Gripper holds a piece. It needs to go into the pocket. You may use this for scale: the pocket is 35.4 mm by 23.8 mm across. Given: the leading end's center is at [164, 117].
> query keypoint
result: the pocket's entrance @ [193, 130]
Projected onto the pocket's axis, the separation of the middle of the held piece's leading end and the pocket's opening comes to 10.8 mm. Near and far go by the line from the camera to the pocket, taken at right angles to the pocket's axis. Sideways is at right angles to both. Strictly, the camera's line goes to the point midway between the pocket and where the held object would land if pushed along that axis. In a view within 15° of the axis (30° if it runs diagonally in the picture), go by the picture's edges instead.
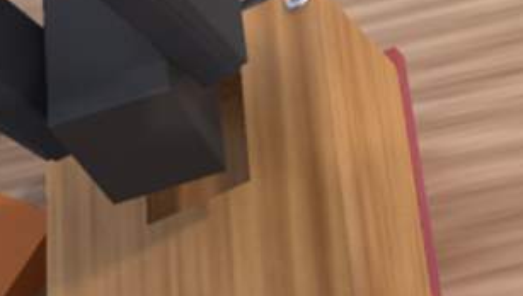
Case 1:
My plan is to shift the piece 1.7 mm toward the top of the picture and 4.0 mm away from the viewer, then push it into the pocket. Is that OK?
Not yet. Swing the piece's rear end 10.3 degrees toward the bottom of the picture and 7.2 degrees away from the viewer, pivoting on its leading end. Then make that move, and push it straight in.

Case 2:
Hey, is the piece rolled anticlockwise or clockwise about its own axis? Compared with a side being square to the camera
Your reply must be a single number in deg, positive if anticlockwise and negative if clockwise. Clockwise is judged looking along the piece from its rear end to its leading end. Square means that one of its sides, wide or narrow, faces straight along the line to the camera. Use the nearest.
-23.6

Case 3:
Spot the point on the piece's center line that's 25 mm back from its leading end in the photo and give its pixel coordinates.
[105, 37]

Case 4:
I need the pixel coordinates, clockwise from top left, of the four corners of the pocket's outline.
[140, 83], [238, 37], [250, 180], [146, 225]

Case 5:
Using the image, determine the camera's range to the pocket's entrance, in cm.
32.0 cm

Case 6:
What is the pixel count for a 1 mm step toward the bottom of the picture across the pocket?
5.1

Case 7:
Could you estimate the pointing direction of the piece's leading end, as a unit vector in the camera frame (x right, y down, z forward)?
[0.23, 0.48, 0.84]

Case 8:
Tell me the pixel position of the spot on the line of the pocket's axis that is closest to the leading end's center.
[159, 102]

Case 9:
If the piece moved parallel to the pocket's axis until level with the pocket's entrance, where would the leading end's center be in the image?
[198, 145]
